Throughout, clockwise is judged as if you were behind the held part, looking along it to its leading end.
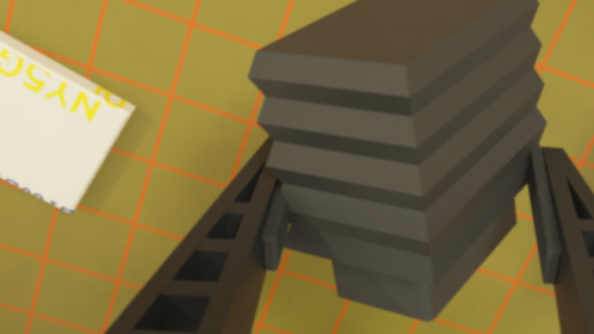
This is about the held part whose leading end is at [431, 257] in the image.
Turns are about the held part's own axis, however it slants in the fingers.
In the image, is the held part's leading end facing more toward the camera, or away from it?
Away
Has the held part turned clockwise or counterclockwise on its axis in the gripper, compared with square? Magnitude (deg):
30° clockwise
